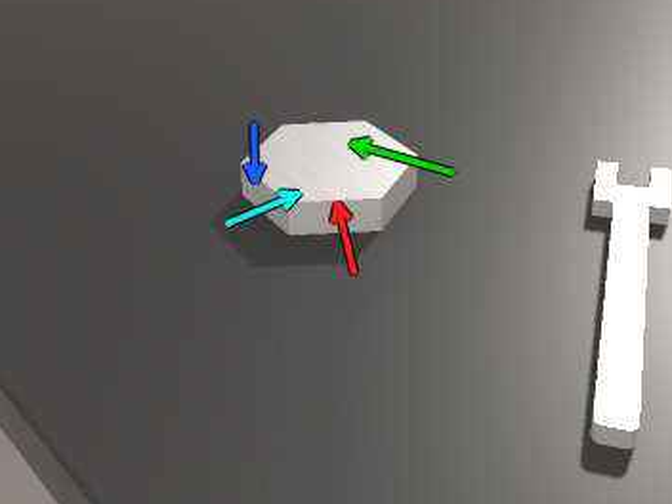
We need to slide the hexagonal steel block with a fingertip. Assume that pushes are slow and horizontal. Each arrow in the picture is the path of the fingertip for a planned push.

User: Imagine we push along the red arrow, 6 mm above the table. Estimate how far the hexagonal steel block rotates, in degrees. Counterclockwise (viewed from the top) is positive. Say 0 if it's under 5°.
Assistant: 0
